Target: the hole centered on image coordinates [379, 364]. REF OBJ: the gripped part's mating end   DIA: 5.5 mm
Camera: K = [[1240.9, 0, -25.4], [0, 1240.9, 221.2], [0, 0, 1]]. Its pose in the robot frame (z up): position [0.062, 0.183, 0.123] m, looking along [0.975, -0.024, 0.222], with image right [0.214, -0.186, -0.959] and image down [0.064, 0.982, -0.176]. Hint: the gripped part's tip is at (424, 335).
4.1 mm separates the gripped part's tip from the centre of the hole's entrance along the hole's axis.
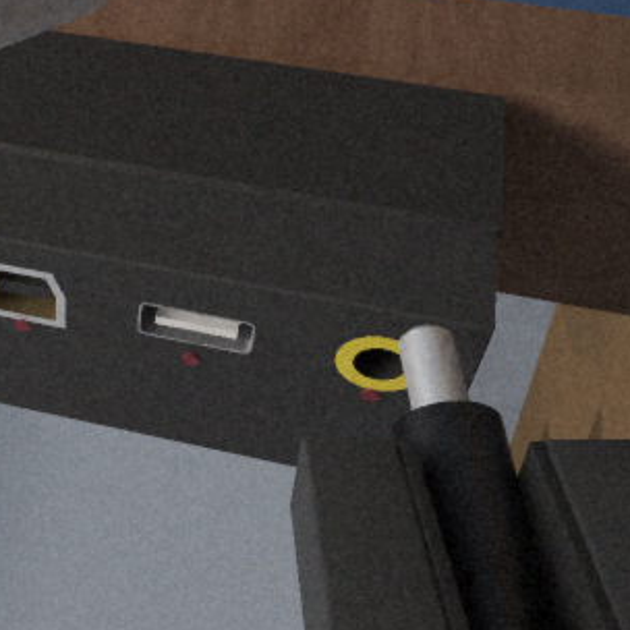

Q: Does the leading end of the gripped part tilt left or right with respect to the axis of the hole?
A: left
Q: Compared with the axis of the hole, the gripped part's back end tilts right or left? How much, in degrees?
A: right, 13.3°
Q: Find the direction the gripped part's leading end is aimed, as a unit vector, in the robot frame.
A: [0.58, -0.78, 0.24]
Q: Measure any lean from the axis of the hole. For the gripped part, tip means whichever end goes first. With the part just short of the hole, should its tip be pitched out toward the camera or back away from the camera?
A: Back away from the camera
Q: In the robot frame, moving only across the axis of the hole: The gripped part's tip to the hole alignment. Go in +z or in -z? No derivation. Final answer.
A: +z
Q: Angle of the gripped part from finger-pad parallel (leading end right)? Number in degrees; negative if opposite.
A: 0.0
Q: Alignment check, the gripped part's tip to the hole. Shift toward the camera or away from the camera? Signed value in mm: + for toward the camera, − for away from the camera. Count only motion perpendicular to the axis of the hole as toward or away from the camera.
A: -11.0
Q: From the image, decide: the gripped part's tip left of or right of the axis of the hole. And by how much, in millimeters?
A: right, 4.3 mm
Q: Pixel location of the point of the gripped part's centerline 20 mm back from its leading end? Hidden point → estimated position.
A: (465, 513)
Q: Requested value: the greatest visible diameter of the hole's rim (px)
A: 55 px
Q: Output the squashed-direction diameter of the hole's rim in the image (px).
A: 32 px
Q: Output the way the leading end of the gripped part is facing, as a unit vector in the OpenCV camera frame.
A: [0.04, -0.77, 0.64]
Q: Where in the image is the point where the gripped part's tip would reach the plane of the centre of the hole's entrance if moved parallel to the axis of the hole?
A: (426, 305)
